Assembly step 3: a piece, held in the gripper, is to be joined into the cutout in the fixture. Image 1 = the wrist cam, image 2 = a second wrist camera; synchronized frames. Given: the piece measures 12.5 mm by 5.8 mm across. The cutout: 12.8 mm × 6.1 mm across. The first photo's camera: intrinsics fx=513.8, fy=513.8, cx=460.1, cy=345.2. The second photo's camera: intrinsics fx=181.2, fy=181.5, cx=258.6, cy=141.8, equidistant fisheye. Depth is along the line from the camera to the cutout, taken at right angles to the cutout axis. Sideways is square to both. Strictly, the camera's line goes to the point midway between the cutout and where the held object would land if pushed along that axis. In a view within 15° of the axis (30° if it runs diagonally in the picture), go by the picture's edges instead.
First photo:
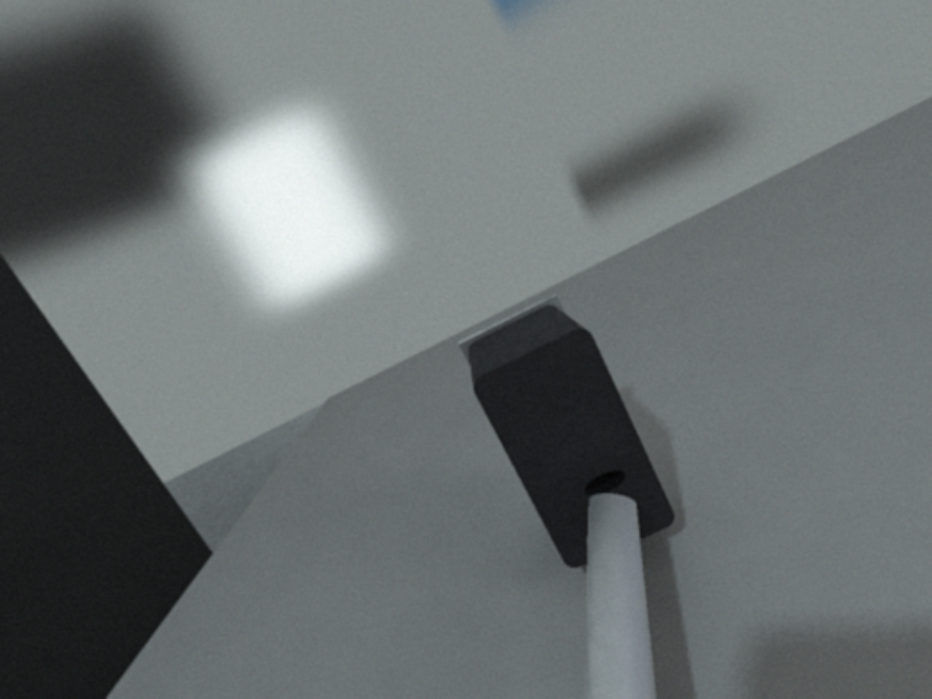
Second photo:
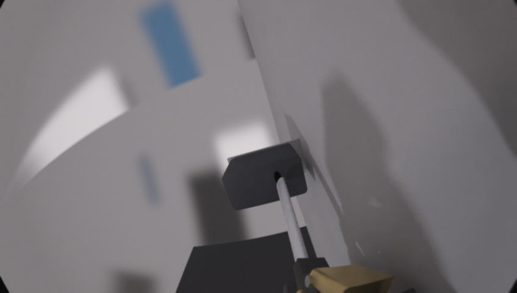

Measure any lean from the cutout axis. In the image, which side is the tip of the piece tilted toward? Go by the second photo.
Left
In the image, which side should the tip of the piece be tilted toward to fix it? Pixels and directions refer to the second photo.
Right
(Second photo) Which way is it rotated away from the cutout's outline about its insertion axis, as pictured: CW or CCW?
CW
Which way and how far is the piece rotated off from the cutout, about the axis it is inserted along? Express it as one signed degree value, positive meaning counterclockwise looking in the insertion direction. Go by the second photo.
-25°
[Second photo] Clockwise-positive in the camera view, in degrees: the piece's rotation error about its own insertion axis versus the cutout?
25°
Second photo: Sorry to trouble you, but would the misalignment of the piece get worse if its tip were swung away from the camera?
No
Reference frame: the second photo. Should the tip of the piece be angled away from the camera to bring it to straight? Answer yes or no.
yes
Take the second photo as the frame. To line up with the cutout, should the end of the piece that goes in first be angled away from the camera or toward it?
away
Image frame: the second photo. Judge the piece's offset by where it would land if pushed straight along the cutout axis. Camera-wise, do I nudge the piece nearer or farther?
nearer
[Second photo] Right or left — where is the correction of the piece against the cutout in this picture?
Left
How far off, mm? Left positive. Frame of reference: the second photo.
-0.9 mm
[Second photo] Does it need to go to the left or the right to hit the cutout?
left
